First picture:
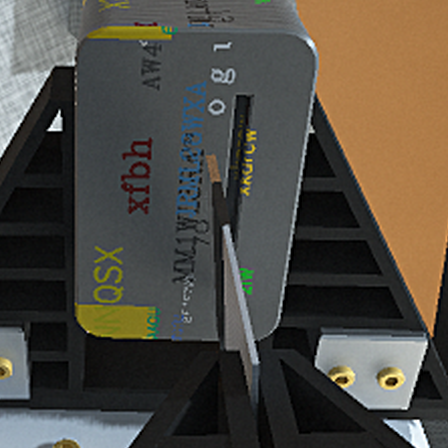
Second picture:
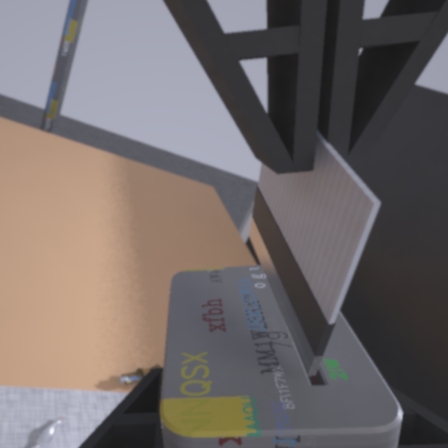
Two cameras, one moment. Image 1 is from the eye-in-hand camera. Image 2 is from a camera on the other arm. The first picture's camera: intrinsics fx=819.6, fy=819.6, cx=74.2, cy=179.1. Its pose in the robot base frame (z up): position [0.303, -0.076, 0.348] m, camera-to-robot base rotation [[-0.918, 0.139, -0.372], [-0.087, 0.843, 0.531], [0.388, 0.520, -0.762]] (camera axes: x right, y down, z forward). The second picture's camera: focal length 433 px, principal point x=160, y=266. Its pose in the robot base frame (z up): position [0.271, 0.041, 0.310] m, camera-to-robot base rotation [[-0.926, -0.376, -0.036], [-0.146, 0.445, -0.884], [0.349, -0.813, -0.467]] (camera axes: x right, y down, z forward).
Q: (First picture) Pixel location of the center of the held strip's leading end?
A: x=213, y=237
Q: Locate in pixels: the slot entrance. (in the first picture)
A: x=232, y=204
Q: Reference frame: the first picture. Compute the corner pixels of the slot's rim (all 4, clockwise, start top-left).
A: x=236, y=96, x=251, y=96, x=228, y=298, x=215, y=298
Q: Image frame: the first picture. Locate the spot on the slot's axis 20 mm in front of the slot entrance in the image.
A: x=253, y=301
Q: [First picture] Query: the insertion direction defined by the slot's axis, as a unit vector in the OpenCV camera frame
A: [0.05, -0.49, 0.87]
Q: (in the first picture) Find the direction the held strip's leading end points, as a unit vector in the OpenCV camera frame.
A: [-0.04, -0.73, 0.68]
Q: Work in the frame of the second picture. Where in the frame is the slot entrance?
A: x=292, y=322
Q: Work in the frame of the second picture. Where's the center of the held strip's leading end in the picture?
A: x=276, y=293
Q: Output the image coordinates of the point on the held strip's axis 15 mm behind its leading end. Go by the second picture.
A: x=296, y=211
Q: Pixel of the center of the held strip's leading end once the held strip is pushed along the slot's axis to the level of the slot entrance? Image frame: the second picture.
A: x=276, y=327
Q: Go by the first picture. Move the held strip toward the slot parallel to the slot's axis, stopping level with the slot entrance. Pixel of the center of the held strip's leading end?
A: x=209, y=211
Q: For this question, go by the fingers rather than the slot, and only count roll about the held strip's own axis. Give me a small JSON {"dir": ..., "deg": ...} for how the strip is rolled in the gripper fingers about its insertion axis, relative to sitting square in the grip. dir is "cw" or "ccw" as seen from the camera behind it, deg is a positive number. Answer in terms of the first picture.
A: {"dir": "ccw", "deg": 3}
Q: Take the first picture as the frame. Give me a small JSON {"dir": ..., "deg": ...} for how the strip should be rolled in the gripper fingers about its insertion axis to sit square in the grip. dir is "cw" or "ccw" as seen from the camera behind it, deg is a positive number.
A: {"dir": "cw", "deg": 3}
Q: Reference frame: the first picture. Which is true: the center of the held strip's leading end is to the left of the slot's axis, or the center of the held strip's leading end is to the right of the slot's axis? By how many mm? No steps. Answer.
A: 3.0 mm left
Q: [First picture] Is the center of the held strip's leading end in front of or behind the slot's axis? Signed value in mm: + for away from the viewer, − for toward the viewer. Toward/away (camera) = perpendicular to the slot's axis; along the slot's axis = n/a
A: 0.5
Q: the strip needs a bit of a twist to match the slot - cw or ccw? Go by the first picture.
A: cw
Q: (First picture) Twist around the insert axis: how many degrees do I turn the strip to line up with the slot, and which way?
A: 8°, clockwise
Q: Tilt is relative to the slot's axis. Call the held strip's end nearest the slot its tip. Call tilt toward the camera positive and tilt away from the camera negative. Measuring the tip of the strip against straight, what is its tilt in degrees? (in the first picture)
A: +19°
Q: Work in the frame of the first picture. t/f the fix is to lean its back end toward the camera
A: true
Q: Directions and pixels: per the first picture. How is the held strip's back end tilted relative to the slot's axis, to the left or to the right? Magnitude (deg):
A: 1° right
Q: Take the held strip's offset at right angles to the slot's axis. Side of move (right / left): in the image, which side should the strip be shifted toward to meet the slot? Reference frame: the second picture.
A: Right
